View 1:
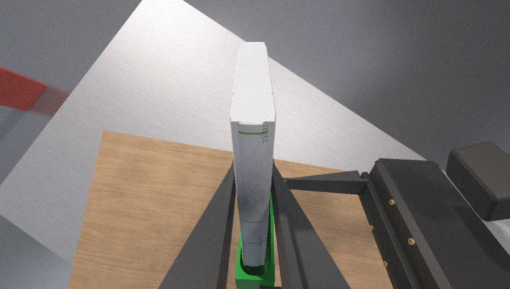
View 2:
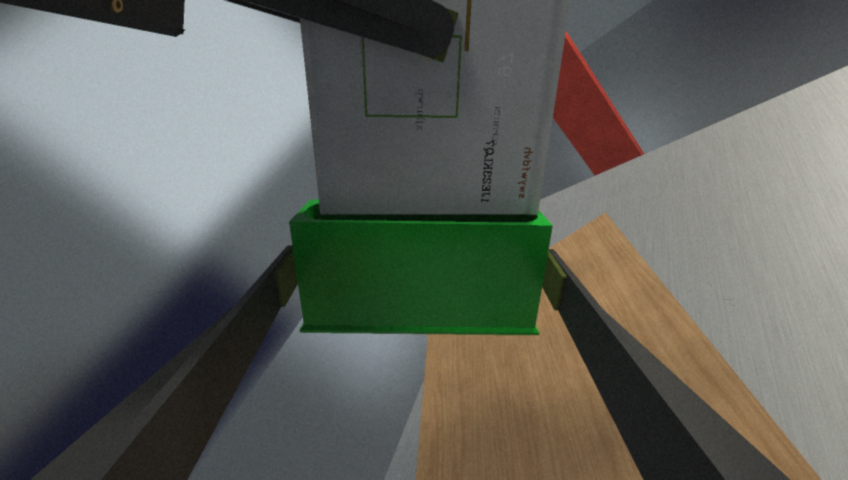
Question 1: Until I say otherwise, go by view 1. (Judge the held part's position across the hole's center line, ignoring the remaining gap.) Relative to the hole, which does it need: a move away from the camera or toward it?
toward

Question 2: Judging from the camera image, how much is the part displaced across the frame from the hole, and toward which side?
2.9 mm toward the left

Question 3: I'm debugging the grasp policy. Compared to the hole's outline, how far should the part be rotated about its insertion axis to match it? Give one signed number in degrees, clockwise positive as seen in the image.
3°

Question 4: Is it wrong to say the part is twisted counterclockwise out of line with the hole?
No
